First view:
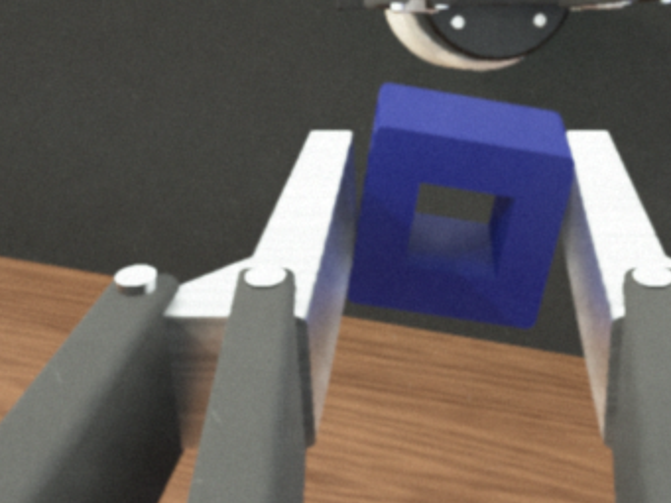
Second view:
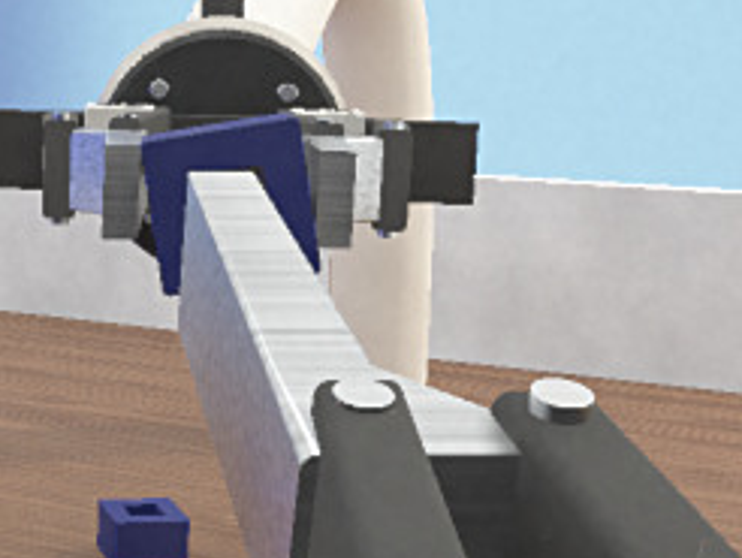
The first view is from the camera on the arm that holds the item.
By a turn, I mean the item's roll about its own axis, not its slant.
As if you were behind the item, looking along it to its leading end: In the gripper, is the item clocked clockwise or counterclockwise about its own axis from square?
clockwise
